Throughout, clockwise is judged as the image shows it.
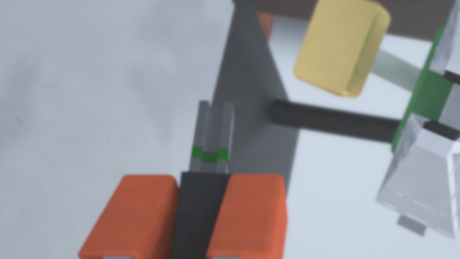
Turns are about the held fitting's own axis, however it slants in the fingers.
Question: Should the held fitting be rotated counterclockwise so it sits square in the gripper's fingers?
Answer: Yes
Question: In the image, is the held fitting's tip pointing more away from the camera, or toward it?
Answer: Away
